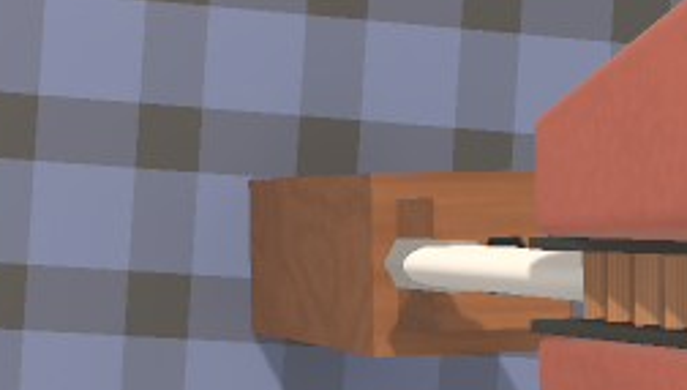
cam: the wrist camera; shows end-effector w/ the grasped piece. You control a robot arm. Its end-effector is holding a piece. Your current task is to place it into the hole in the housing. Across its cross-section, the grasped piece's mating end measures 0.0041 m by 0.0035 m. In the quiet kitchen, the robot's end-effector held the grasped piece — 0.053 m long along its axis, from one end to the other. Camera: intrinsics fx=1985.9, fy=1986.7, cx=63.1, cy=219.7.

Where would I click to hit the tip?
[408, 262]
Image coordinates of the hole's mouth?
[505, 265]
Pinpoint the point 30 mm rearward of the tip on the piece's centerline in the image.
[597, 276]
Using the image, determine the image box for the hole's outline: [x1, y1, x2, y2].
[477, 237, 533, 293]
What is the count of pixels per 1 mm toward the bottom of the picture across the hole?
13.5
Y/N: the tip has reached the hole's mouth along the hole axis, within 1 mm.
Yes
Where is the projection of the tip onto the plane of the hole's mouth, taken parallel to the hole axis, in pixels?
[408, 262]
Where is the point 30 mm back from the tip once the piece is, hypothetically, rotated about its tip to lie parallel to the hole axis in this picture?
[597, 276]
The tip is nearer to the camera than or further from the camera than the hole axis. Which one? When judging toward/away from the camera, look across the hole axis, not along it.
Nearer
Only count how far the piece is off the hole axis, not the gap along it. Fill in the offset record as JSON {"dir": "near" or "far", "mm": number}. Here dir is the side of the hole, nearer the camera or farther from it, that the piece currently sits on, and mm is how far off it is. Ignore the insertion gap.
{"dir": "near", "mm": 7.7}
